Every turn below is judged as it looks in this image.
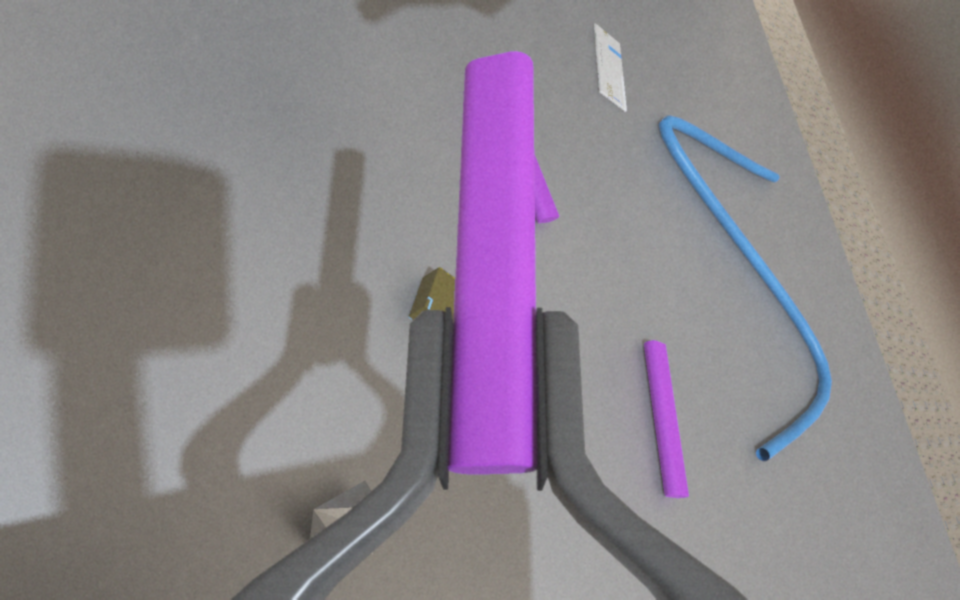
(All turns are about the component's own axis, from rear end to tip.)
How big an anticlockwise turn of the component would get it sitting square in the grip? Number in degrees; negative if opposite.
-16
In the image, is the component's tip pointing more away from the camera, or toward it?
away
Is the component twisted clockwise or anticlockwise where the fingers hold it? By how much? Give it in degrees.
16° anticlockwise
